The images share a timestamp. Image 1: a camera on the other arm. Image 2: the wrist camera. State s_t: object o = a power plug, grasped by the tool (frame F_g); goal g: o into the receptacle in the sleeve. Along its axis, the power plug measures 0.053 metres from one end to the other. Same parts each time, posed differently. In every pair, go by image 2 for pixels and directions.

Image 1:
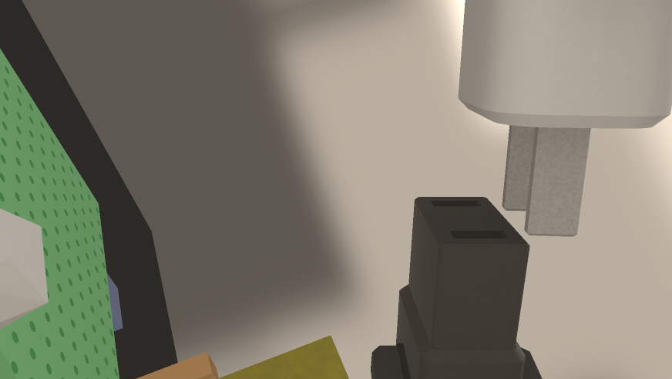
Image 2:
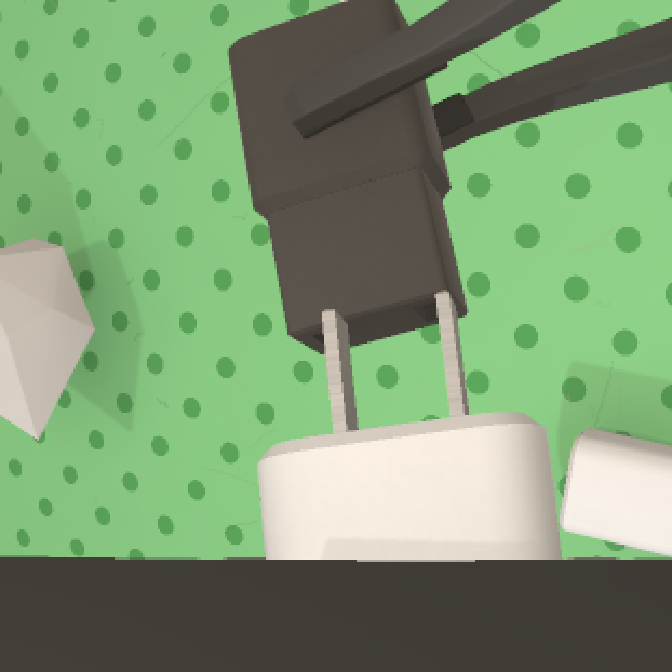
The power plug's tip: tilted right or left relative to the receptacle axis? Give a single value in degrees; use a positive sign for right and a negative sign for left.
5
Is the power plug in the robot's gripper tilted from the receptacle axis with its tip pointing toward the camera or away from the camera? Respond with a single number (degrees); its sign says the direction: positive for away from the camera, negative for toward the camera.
-1
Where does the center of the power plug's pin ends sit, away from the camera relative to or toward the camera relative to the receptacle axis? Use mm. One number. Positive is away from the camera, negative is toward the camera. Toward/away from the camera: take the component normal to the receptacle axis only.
-9.4

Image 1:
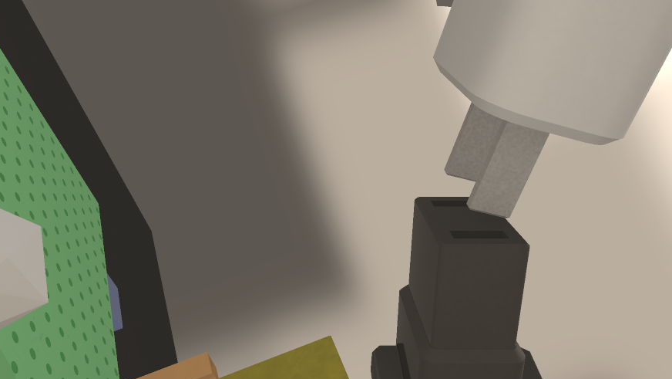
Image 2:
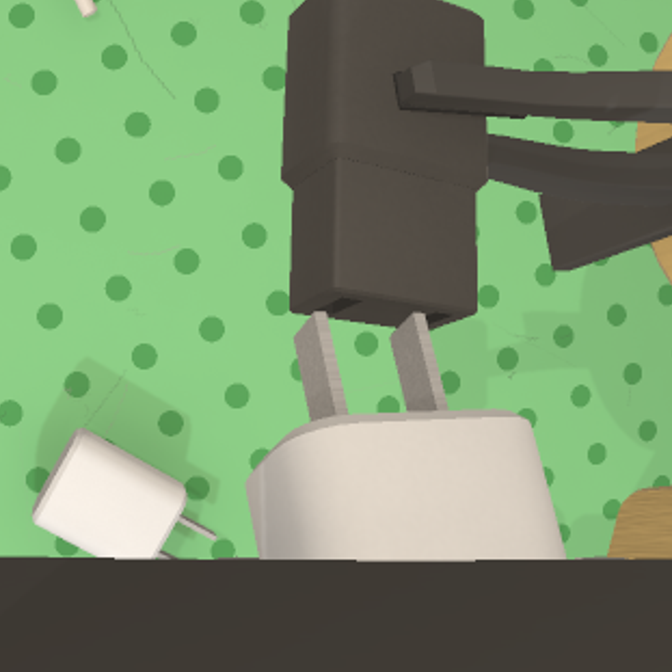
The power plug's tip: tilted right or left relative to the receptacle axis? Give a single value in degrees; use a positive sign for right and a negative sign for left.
-12
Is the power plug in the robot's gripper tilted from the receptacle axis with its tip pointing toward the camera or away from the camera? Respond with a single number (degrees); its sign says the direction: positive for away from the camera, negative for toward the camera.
11
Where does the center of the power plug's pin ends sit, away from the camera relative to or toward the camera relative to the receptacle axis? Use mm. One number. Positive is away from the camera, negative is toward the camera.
-4.1

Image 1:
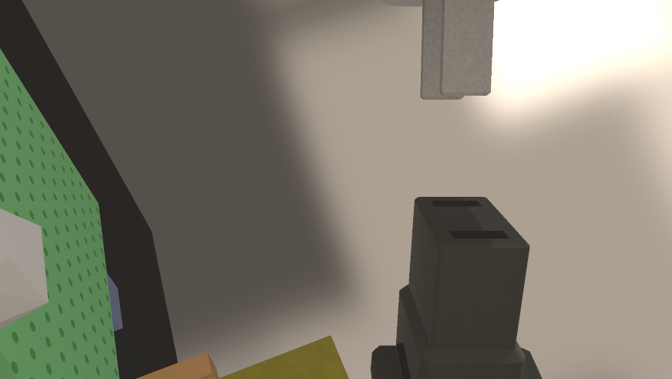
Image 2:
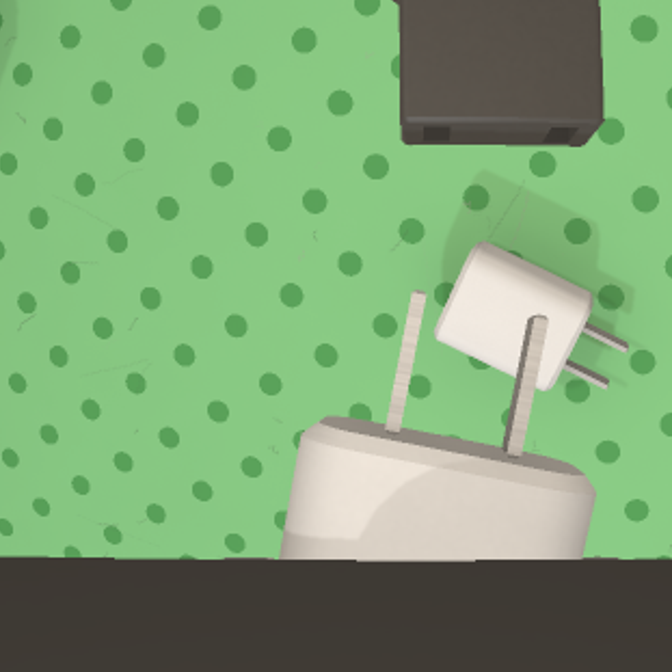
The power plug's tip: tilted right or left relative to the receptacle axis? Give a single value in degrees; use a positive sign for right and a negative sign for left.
12
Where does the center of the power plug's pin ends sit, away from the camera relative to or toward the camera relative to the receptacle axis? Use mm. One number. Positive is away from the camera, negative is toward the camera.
3.0

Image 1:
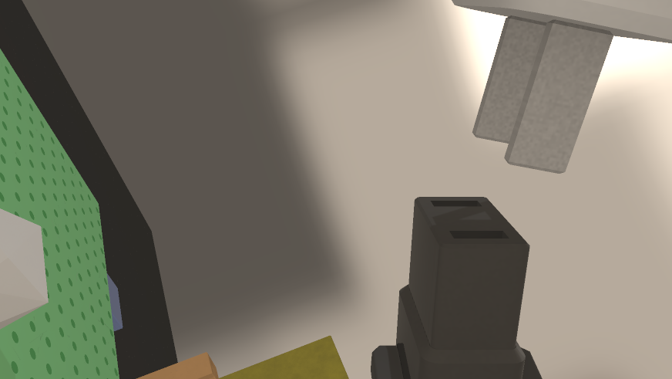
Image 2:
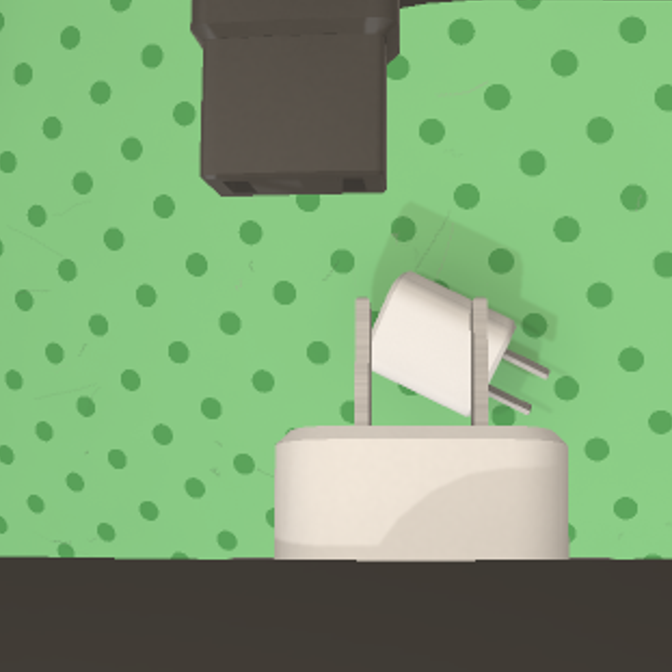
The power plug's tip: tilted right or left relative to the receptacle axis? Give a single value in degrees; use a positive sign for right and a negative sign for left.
1
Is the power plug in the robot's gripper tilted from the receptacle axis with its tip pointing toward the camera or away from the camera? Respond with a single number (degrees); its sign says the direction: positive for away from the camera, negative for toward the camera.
11
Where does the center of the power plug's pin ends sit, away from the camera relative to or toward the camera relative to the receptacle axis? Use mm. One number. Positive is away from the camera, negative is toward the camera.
-1.3

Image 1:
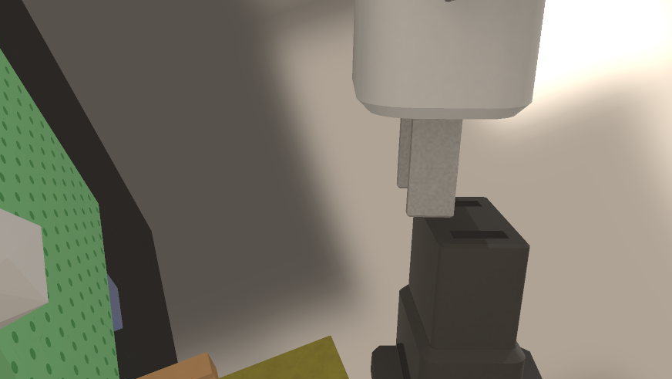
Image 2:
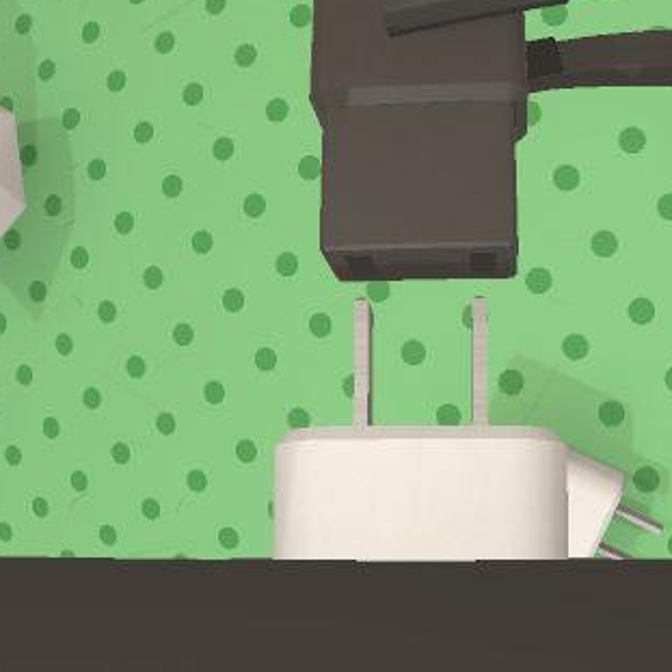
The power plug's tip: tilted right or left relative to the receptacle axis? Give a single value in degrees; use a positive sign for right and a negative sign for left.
0
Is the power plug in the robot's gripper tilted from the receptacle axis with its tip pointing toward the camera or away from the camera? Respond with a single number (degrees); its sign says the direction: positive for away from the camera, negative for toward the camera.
0
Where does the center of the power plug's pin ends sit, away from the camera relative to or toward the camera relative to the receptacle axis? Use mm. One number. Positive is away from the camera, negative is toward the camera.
6.6

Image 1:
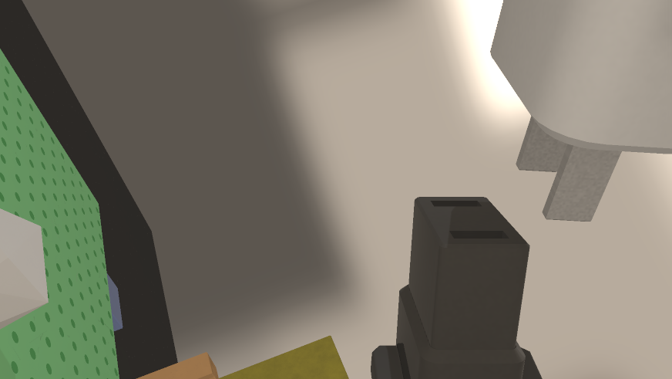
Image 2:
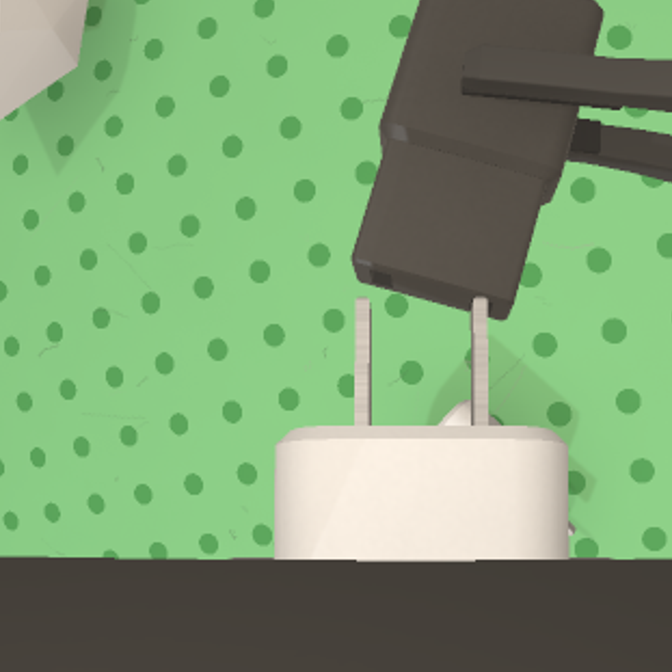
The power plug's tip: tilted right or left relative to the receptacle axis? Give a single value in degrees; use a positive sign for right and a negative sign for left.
-16
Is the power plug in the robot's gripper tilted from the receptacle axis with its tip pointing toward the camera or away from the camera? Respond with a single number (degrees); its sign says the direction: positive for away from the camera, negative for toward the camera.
5
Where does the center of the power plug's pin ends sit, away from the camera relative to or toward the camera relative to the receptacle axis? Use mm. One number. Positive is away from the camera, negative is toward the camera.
-11.9
